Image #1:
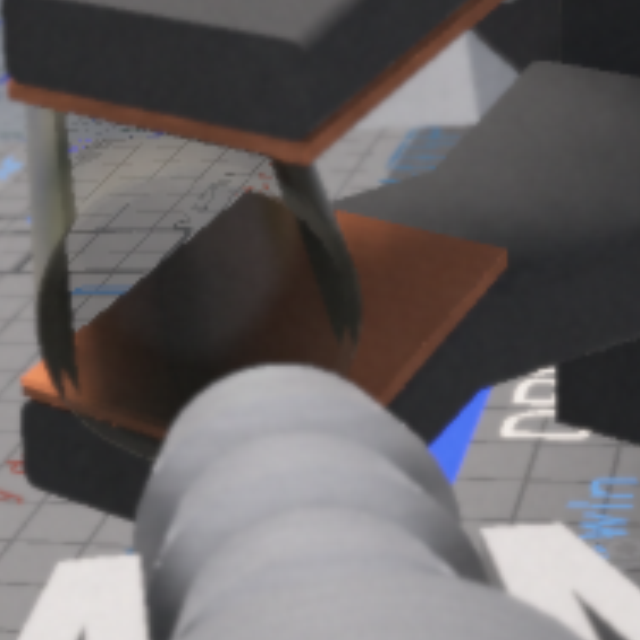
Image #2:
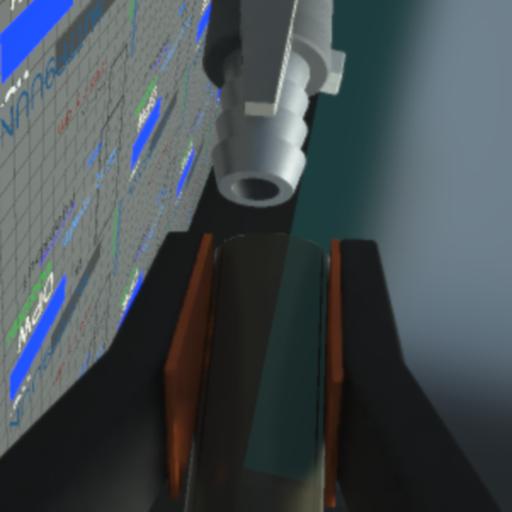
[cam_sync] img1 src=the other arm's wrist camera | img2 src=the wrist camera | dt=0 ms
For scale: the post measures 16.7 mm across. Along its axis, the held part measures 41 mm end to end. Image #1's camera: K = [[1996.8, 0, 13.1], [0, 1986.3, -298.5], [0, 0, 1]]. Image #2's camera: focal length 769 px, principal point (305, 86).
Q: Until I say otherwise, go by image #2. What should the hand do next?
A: Move the held part 3.7 mm left and 2.8 mm toward the camera. Then push it straight on.
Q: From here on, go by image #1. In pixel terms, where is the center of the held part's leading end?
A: (199, 319)
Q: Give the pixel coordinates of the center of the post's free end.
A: (280, 476)
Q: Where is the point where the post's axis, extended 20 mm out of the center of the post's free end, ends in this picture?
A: (233, 295)
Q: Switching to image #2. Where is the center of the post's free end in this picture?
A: (255, 189)
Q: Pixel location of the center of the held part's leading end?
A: (272, 256)
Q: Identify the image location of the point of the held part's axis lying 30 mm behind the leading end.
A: (258, 451)
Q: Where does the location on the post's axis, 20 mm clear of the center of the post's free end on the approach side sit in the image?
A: (245, 303)
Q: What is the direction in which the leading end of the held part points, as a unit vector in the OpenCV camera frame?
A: [0.04, -0.82, 0.57]
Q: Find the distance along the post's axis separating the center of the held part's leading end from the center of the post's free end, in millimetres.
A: 10.7 mm
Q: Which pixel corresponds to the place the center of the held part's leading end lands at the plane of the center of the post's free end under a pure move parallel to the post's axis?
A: (276, 198)
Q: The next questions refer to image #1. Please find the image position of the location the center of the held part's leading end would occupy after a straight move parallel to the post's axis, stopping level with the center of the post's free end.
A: (221, 419)
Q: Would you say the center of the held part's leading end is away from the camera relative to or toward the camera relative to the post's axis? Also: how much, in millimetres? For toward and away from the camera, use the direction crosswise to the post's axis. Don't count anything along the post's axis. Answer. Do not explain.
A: Toward, 4.0 mm
